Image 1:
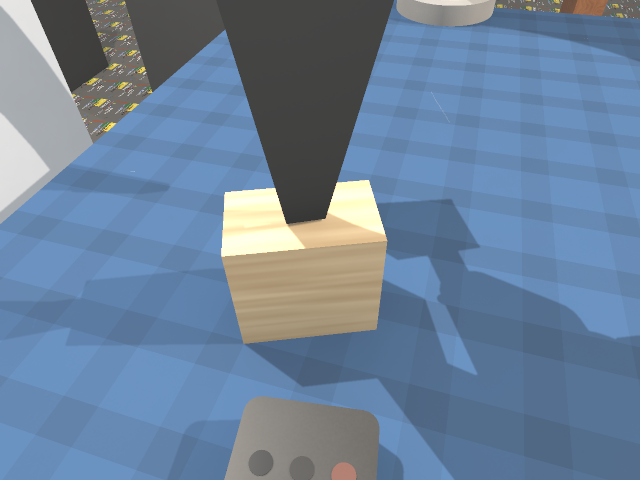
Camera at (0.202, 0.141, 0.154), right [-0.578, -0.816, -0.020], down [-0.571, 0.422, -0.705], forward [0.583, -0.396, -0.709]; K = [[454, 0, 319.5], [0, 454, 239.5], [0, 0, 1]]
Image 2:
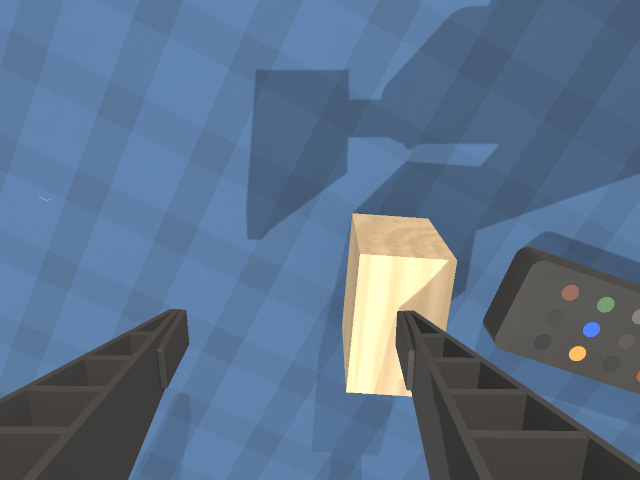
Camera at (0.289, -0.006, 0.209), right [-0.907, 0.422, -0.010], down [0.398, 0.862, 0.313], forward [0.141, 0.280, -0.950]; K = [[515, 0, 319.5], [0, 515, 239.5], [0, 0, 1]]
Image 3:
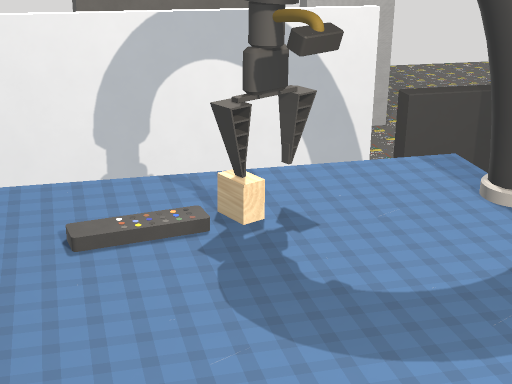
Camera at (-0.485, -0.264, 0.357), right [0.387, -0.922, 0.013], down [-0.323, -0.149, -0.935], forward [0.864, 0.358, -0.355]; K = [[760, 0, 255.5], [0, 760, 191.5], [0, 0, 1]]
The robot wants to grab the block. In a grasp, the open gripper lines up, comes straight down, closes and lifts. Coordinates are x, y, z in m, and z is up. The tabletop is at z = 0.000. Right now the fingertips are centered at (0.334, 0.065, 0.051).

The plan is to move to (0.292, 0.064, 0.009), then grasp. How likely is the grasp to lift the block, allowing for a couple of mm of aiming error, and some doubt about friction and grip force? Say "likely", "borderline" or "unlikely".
likely

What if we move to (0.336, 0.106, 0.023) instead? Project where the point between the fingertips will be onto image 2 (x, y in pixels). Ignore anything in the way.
(335, 377)
